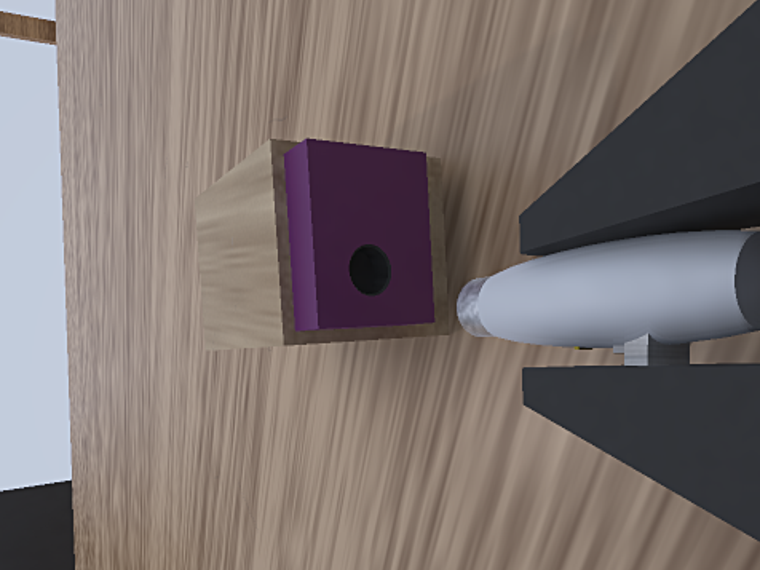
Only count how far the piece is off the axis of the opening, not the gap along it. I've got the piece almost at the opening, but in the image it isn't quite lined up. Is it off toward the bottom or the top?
bottom
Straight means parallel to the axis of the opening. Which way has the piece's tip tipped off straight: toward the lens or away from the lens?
Away from the lens, by 3°.
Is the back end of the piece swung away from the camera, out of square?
No
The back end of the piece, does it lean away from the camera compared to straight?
No
